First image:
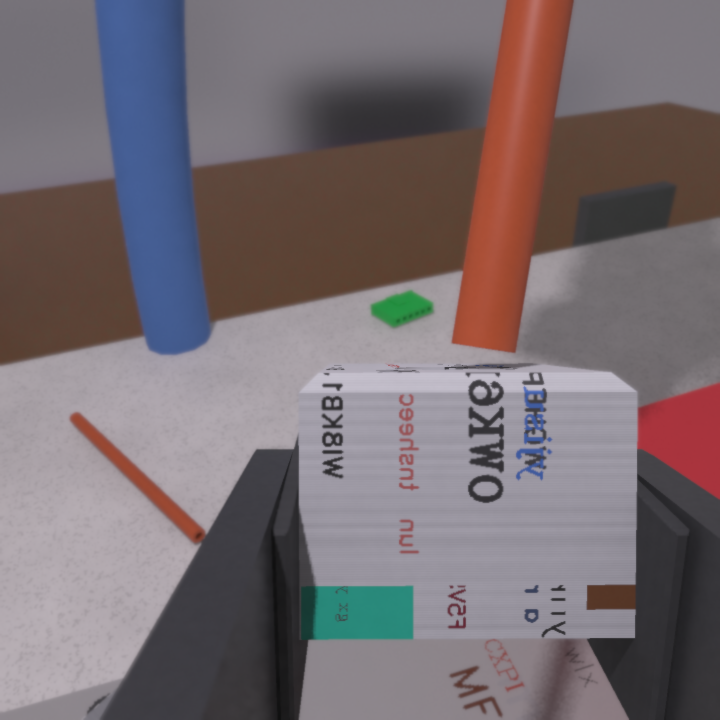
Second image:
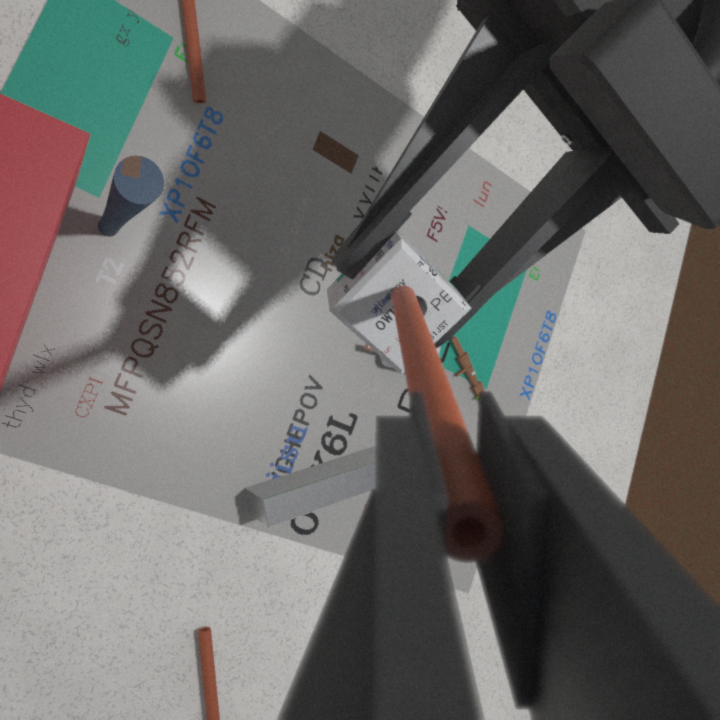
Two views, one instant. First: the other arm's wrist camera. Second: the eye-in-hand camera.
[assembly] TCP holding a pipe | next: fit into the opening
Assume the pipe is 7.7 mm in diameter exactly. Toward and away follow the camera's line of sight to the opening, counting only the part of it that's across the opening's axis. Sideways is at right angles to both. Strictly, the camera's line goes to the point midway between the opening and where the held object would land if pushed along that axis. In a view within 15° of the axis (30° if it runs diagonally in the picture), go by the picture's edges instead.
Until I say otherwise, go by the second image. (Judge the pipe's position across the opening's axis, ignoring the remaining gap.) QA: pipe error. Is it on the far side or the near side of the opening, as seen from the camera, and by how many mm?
Near side, 5.9 mm
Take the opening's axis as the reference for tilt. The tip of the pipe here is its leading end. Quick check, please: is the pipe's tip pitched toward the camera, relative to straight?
No
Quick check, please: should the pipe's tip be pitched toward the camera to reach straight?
Yes
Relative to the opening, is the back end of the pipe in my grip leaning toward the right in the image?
No
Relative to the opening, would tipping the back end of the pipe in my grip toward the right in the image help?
Yes
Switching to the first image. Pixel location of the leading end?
(483, 348)
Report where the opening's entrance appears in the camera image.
(431, 368)
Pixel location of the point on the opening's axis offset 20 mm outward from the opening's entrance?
(431, 200)
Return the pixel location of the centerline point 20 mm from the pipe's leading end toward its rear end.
(510, 180)
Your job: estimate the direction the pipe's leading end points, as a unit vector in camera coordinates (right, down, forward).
[-0.15, 0.99, 0.04]
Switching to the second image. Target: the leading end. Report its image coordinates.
(403, 297)
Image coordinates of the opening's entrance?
(414, 308)
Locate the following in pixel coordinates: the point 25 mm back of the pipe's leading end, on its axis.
(407, 313)
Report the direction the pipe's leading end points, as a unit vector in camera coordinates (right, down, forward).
[0.01, -0.28, 0.96]
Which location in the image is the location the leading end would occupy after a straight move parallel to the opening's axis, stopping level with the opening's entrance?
(402, 295)
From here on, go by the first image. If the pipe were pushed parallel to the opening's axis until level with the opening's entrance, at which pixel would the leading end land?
(483, 368)
